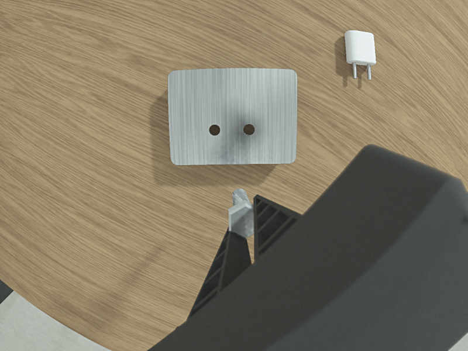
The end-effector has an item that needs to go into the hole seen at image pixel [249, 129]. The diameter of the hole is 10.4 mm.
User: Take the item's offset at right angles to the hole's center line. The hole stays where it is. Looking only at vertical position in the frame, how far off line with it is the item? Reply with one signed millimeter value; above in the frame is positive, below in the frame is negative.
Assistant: -39.1 mm
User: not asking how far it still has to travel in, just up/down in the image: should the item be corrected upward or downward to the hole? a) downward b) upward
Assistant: b
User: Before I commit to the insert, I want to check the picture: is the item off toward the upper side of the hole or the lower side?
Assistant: It's off toward the lower side in the picture.
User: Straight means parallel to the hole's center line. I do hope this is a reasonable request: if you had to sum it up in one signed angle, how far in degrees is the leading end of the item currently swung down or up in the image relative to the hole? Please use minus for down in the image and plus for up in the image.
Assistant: -6°
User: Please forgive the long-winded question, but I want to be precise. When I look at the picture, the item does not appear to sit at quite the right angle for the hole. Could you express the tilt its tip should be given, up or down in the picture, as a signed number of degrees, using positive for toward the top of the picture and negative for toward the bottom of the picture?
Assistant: +6°
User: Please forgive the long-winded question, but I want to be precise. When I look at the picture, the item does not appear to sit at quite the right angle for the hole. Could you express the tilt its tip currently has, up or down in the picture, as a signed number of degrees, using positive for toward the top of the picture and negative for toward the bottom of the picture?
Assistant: -6°
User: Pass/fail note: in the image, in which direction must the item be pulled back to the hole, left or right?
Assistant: Right
